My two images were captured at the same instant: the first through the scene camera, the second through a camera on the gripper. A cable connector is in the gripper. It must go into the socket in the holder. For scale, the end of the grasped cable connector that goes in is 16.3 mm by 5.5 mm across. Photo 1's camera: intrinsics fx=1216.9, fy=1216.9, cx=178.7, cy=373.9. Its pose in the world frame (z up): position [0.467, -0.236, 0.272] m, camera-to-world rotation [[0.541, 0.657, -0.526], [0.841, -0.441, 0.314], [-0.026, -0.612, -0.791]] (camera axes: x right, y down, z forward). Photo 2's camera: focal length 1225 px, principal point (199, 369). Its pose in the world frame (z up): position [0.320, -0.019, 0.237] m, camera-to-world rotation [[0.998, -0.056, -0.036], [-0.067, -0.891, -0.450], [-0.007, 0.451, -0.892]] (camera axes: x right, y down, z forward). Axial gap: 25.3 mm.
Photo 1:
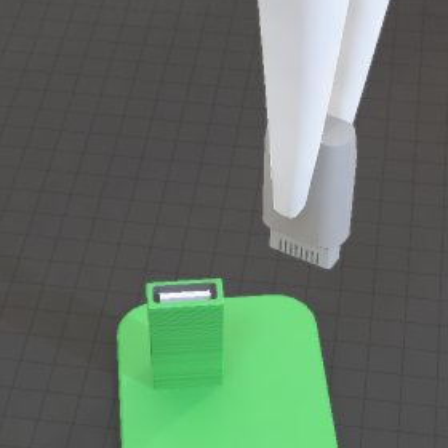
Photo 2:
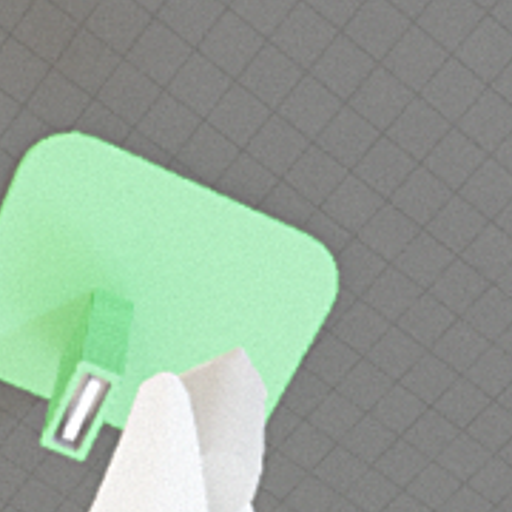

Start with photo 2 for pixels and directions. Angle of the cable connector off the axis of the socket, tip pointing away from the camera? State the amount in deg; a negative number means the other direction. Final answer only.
1.2
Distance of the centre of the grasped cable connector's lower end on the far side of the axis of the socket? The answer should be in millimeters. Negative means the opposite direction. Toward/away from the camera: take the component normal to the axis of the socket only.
-22.6
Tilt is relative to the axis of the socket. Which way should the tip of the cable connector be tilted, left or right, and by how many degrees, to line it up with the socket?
Left, 3.9 degrees
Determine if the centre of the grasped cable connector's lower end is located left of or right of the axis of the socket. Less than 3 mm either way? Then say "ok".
Right
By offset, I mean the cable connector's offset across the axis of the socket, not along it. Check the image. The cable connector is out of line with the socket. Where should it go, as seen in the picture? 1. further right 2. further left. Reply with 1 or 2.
2
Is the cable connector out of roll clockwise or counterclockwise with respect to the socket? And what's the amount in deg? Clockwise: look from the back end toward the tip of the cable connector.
35.8° clockwise
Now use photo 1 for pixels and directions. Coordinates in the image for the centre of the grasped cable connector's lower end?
(304, 251)
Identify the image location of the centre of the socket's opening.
(184, 292)
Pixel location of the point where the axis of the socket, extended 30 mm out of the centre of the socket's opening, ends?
(182, 208)
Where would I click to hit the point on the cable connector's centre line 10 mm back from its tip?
(306, 219)
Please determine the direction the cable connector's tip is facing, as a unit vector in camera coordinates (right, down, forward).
[0.03, 0.67, 0.75]
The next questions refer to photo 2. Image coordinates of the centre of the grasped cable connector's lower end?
(204, 379)
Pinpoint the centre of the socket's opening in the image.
(81, 412)
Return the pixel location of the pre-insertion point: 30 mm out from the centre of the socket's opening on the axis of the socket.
(64, 500)
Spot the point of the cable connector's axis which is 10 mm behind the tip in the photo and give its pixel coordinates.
(199, 408)
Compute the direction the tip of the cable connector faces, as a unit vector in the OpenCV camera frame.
[0.07, -0.42, 0.90]
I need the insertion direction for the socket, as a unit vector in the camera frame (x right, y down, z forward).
[0.01, -0.45, 0.89]
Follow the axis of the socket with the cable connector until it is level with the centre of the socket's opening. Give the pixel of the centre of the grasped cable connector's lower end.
(204, 314)
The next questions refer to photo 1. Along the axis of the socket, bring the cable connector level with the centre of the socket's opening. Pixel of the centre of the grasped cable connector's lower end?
(298, 321)
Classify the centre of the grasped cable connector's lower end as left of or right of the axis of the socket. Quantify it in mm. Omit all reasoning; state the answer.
29.1 mm right
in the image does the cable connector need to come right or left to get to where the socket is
left
